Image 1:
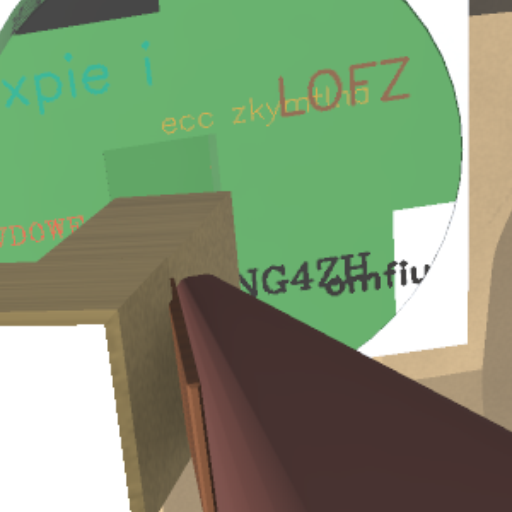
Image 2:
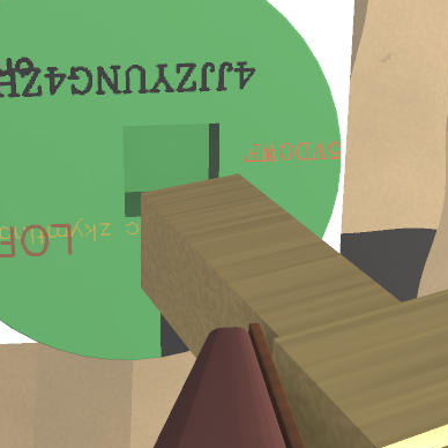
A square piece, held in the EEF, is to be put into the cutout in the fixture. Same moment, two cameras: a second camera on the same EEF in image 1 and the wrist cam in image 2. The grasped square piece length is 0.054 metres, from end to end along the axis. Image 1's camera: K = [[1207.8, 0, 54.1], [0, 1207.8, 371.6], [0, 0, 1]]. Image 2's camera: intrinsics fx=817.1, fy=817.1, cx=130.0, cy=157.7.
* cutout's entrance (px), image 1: (165,195)
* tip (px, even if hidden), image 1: (180,249)
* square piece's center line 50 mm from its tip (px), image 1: (36,407)
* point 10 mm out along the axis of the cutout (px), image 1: (172,220)
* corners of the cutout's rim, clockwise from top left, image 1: (103,150), (215,133), (226,238), (118,254)
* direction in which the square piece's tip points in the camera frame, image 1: [0.35, -0.38, 0.86]
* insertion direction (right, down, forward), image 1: [-0.01, -0.47, 0.88]
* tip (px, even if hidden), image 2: (186,227)
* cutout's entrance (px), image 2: (171,170)
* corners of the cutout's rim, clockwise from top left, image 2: (122,126), (219,123), (218,213), (125,217)
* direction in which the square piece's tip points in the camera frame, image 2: [-0.39, -0.38, 0.84]
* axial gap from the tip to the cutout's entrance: 23.1 mm
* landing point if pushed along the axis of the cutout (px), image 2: (171,176)
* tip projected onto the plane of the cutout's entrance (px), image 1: (164,188)
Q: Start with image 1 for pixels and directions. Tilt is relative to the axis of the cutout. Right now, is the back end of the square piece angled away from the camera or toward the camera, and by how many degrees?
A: Toward the camera, 10 degrees
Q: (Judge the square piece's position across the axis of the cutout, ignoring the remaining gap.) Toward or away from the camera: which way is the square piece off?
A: Toward the camera
